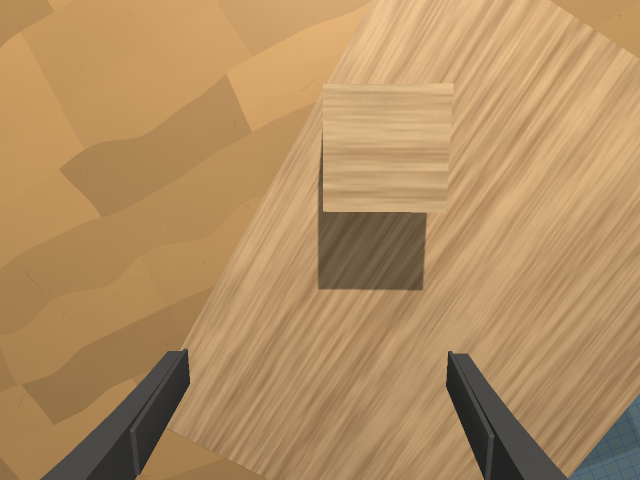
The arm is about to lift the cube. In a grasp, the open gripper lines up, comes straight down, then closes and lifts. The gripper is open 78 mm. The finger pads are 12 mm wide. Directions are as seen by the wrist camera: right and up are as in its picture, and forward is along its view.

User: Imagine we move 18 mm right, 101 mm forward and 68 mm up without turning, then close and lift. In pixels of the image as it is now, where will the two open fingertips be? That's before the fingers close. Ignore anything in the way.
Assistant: (278, 182) and (431, 181)

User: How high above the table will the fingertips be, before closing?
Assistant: 35 mm

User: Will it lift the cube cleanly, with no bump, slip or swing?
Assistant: No
